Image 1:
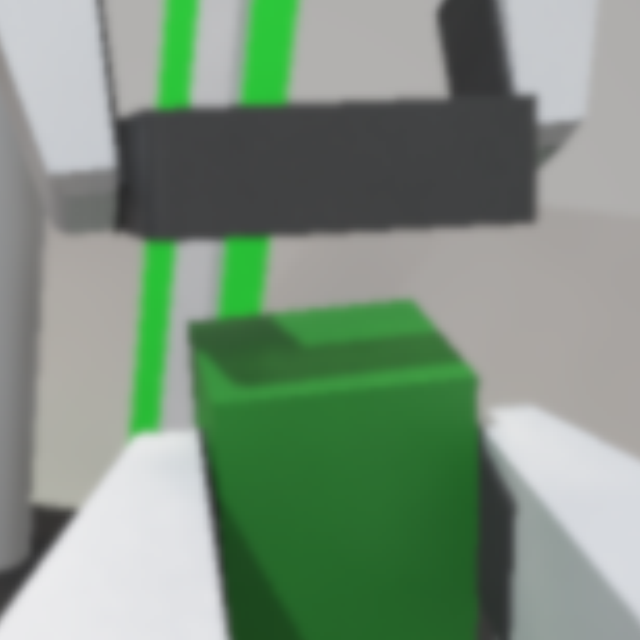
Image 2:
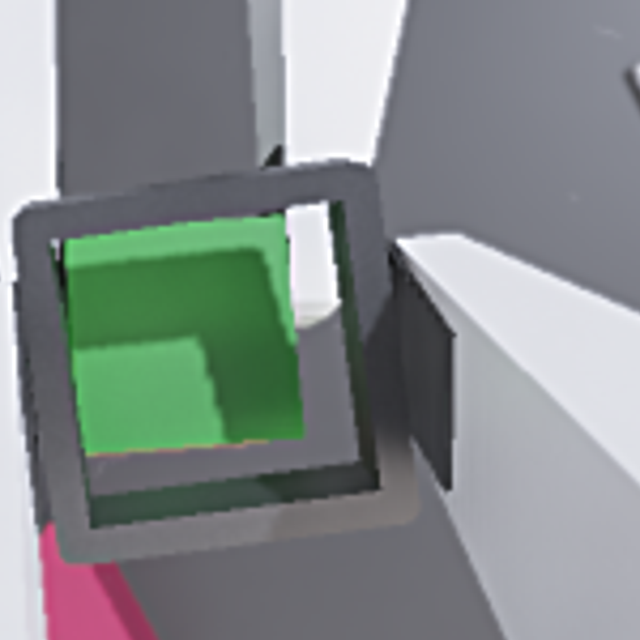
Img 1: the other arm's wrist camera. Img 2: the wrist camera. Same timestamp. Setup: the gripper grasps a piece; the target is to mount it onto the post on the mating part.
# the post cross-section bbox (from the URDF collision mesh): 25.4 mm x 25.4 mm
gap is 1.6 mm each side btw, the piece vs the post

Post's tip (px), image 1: (320,346)
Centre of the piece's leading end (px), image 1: (302,227)
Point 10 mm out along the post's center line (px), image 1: (317,251)
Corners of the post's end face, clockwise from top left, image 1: (186,320), (411,298), (479,375), (212,403)
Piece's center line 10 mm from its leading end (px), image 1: (299,125)
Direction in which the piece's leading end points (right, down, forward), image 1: [0.04, 0.98, 0.18]
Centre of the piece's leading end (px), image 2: (206,346)
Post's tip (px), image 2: (183,333)
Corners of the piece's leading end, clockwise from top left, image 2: (14,203), (353,154), (397,489), (63,533)
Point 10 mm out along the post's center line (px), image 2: (192,329)
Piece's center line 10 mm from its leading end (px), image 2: (213,364)
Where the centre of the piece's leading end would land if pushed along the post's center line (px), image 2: (194,350)
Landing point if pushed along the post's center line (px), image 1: (307,341)
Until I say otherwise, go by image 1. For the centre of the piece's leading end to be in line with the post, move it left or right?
Right
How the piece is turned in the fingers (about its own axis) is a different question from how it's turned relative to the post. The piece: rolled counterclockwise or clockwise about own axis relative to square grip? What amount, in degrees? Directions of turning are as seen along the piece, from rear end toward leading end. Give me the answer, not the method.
2 degrees counterclockwise
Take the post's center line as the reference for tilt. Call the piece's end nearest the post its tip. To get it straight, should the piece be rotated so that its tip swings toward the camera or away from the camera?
Away from the camera
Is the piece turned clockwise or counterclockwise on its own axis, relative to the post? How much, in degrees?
4 degrees counterclockwise
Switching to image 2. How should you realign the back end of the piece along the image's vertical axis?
Tilt it up
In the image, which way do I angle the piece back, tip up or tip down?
Tip down
